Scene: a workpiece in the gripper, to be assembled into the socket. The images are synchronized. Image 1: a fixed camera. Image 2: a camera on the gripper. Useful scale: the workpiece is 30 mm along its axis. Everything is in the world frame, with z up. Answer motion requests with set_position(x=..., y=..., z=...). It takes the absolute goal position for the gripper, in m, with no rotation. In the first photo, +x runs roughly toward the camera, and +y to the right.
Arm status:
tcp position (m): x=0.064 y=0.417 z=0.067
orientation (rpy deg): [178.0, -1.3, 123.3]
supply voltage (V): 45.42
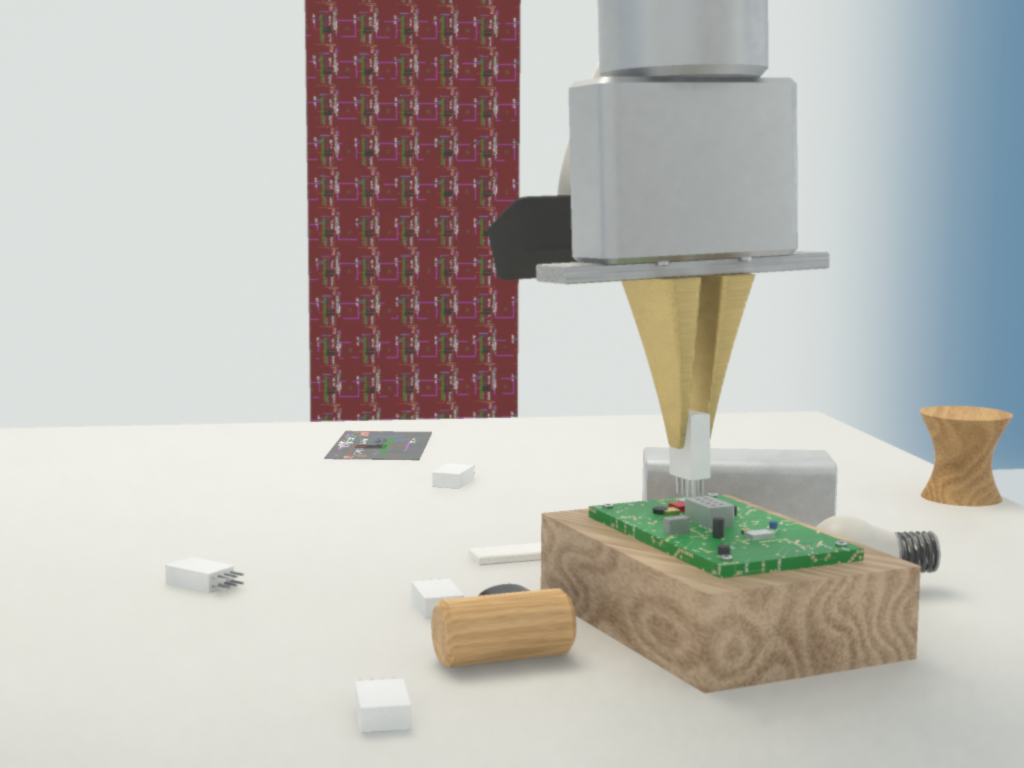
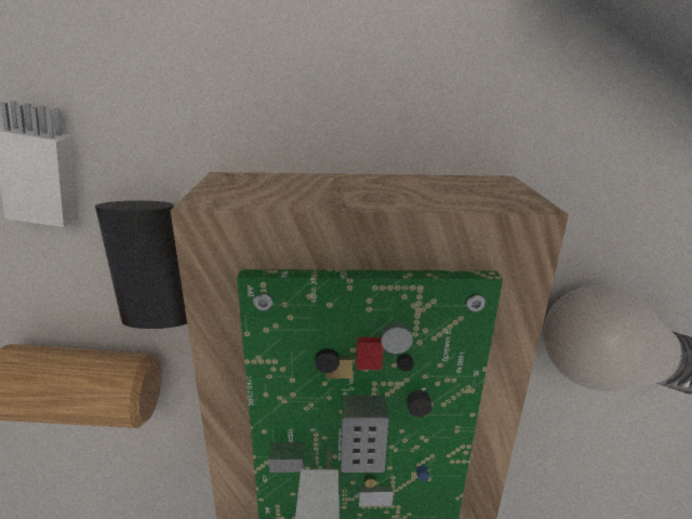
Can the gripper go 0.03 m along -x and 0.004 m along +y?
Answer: set_position(x=0.034, y=0.421, z=0.067)
